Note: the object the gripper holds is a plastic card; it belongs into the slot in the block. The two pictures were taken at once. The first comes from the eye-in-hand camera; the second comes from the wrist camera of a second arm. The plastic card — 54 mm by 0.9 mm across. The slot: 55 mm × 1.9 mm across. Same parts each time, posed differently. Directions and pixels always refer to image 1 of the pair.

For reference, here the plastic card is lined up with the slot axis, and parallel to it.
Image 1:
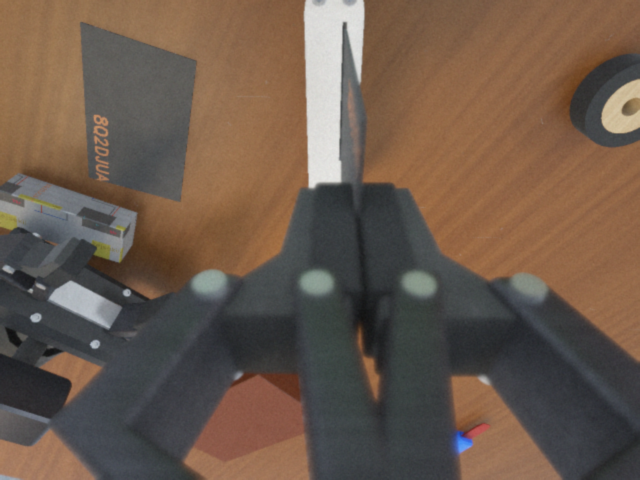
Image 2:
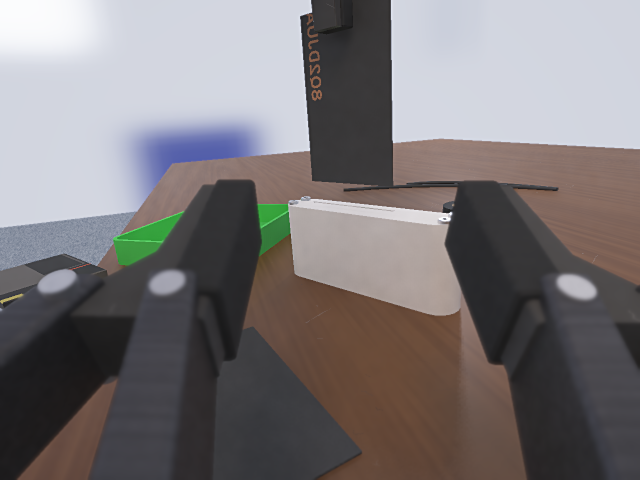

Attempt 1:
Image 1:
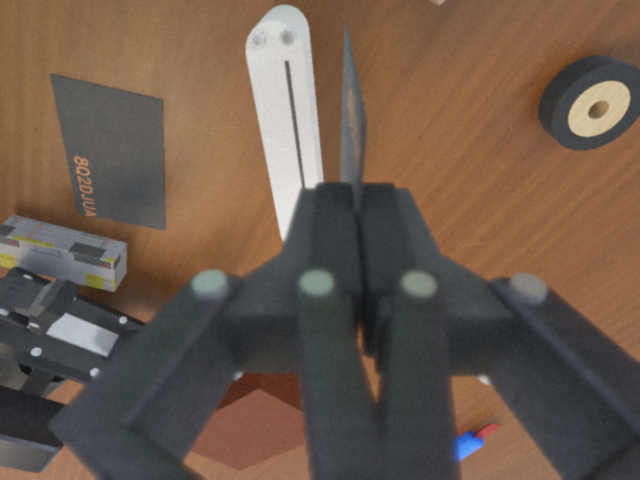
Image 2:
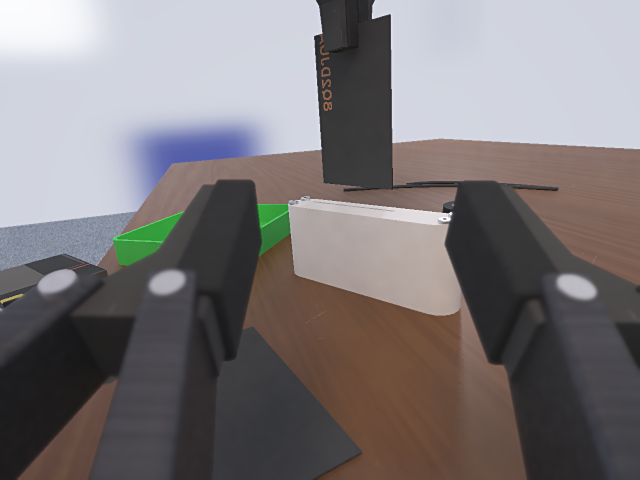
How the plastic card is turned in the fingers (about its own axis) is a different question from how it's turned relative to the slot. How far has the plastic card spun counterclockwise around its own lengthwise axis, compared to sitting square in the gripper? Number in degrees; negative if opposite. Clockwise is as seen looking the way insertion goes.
0.0
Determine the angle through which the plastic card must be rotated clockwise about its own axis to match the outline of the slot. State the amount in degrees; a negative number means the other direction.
-4.8
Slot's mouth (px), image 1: (296, 131)

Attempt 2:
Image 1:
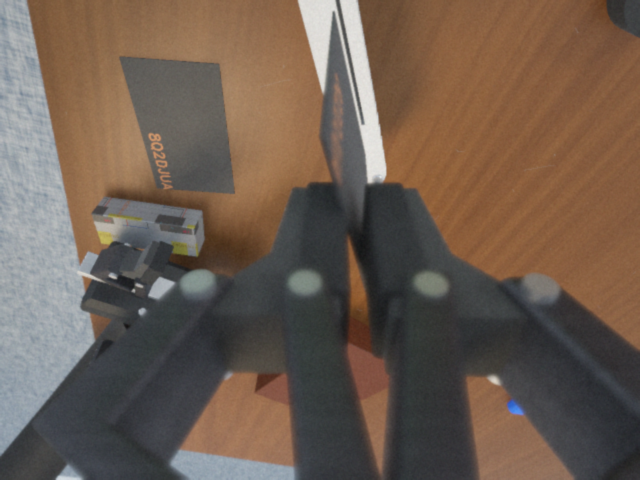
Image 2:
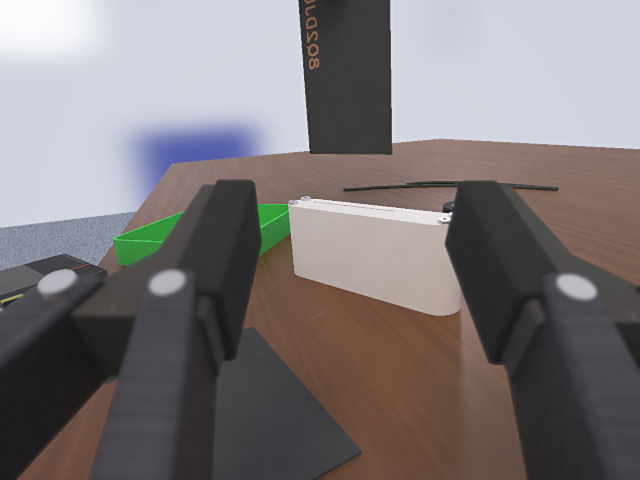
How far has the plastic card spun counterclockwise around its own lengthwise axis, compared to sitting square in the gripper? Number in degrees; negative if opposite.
14.9
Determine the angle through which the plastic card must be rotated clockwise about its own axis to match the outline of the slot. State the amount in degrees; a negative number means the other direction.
0.0
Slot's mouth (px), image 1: (351, 66)

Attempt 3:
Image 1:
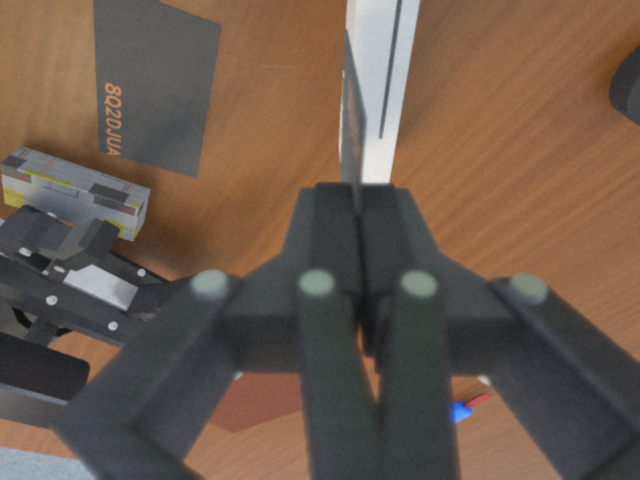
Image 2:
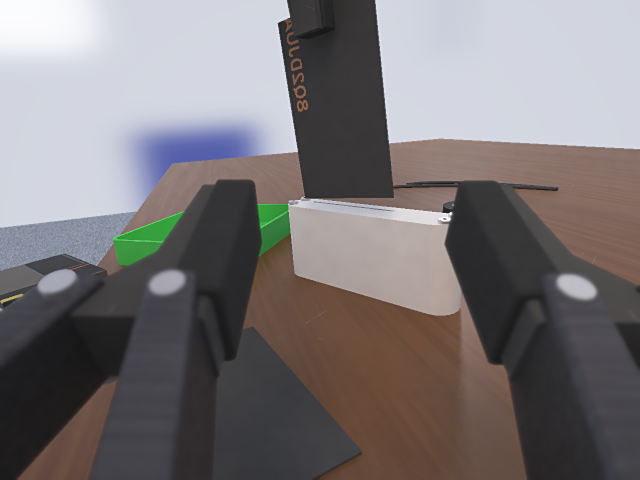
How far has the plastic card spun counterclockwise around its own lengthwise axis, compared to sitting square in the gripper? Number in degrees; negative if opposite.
0.0
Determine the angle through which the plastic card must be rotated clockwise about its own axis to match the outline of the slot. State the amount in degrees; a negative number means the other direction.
1.6
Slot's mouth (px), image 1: (389, 73)
